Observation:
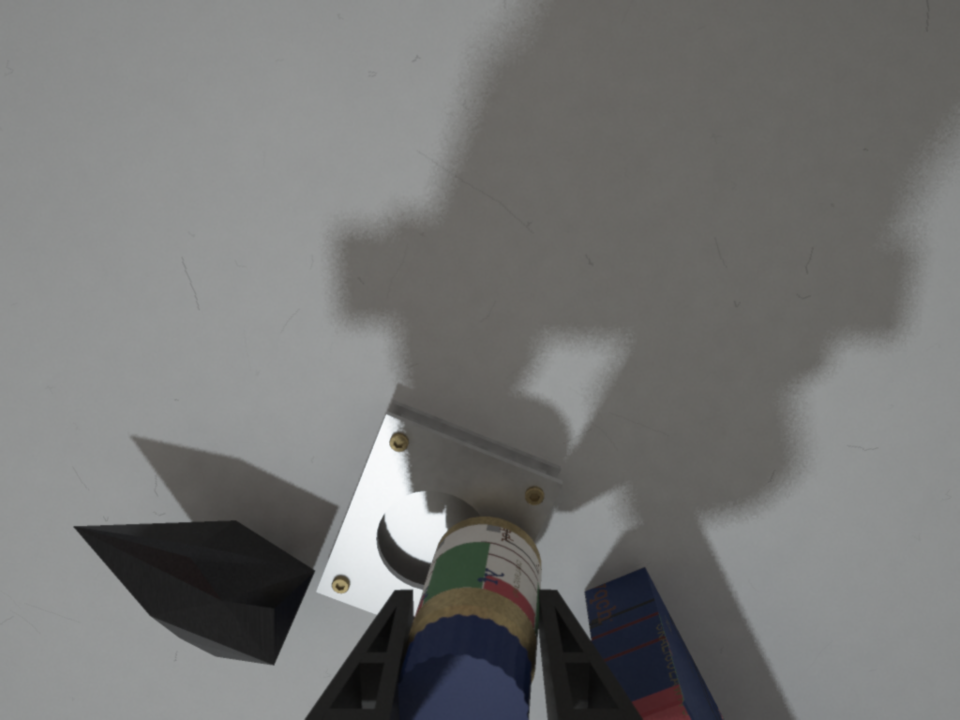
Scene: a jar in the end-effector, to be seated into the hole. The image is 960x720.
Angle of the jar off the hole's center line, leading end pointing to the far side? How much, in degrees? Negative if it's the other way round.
-1
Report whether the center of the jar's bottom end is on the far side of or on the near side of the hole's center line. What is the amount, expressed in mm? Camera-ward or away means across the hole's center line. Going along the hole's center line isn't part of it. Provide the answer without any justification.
Far side, 1 mm
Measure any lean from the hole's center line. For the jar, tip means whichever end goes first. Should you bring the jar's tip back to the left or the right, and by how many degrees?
The left, 4°
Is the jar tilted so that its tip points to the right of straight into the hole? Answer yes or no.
yes
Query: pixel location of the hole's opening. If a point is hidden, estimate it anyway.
[432, 542]
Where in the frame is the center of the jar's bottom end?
[488, 560]
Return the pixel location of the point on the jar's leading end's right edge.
[533, 568]
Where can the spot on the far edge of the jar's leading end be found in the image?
[482, 598]
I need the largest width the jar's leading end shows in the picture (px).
91 px
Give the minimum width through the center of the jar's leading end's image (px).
78 px
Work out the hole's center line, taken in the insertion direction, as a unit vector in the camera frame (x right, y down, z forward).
[0.05, -0.31, 0.95]
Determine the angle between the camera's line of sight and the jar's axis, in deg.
33°
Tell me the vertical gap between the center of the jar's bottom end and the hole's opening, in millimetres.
3 mm
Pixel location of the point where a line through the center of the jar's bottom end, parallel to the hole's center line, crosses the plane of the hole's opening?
[488, 554]
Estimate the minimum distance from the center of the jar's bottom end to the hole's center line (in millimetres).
15 mm
